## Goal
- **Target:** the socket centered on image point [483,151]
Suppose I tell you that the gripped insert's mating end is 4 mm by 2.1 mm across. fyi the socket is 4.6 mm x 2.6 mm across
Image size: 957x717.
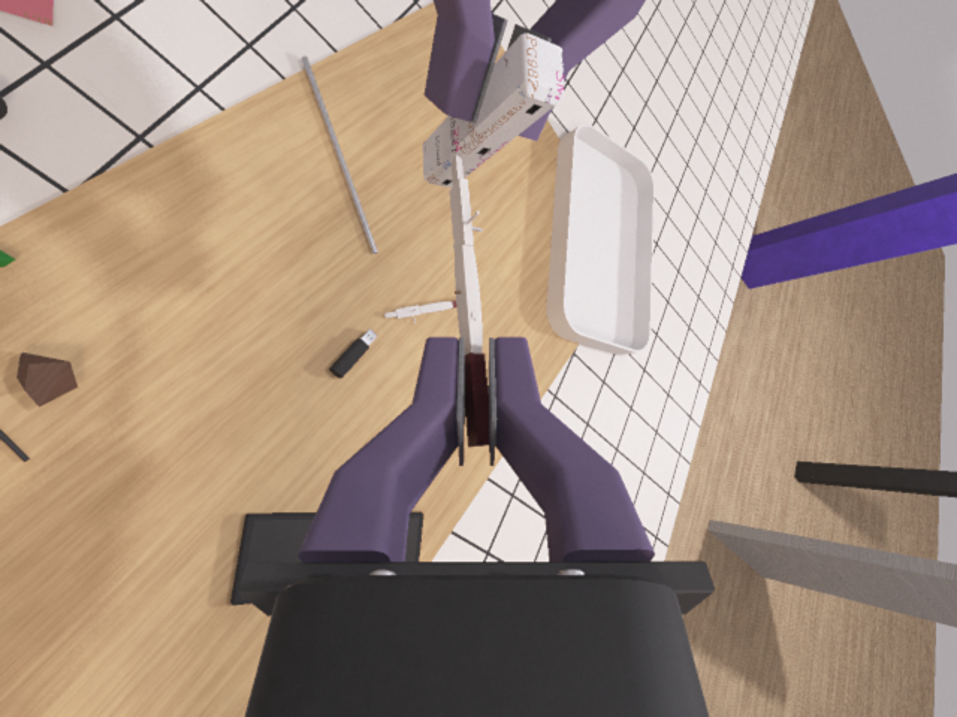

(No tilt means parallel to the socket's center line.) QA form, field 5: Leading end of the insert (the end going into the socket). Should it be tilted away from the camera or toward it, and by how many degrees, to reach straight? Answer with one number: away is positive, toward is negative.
-10°

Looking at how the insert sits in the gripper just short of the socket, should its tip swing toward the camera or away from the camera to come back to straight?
Its tip should swing 10° toward the camera.

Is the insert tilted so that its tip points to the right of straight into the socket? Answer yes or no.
no

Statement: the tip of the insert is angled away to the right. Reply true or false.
false

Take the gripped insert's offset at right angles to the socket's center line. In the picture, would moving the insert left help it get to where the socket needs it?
No

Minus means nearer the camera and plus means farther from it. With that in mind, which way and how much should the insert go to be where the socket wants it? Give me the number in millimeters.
+5.6 mm
